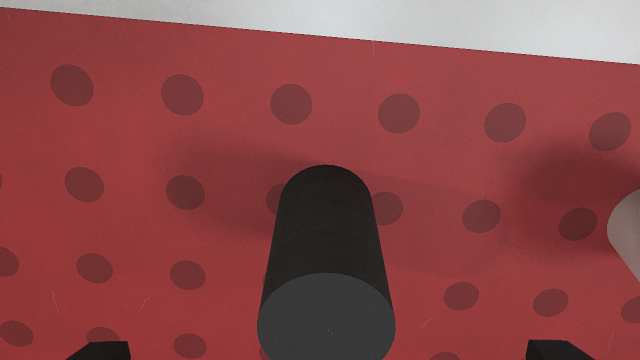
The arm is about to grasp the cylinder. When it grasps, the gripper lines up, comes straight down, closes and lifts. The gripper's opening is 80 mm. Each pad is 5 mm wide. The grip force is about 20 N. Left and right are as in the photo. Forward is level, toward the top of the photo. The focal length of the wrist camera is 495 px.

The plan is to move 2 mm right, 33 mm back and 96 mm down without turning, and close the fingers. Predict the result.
It slips out as the fingers close.

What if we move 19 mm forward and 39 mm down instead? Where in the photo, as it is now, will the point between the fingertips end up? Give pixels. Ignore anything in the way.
(326, 182)
